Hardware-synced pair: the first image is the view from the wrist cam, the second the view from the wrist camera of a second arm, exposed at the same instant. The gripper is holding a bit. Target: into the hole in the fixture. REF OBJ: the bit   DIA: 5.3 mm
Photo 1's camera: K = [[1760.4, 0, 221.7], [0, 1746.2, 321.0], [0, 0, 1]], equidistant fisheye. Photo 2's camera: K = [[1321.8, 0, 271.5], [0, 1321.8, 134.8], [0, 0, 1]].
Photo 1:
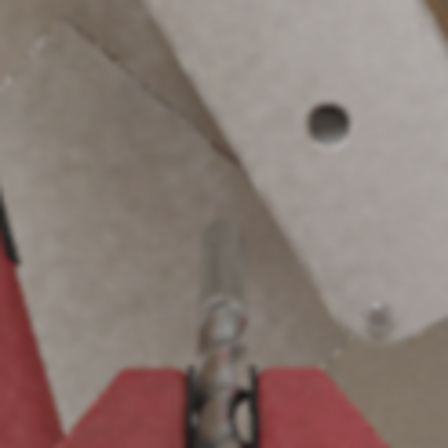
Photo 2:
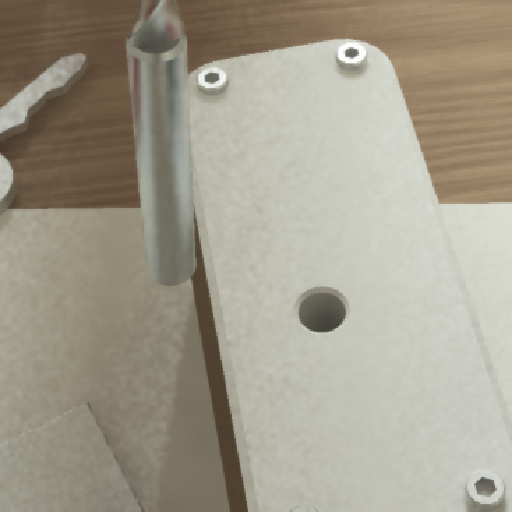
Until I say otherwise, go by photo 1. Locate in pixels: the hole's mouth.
(328, 125)

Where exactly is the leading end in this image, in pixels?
(222, 239)

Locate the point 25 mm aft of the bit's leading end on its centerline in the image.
(222, 296)

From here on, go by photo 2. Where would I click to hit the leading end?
(171, 268)

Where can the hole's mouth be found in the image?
(321, 310)

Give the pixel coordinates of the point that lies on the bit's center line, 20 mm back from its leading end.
(163, 144)

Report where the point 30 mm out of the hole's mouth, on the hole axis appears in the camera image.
(309, 147)

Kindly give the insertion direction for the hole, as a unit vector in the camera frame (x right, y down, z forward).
[0.07, 0.65, 0.76]

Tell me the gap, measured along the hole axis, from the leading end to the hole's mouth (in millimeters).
17.7 mm

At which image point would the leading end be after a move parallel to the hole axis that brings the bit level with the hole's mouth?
(190, 355)

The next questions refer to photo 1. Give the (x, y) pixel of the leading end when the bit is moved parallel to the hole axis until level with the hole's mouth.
(232, 201)

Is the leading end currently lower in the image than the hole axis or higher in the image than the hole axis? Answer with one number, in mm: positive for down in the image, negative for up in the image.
10.6

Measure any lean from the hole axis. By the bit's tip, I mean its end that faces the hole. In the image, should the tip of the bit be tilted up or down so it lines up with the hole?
up

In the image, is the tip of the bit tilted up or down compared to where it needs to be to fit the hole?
down

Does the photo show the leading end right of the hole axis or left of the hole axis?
left

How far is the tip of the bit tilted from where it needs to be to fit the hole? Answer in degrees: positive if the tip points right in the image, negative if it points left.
-4°

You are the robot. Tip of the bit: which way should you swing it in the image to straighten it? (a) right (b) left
a
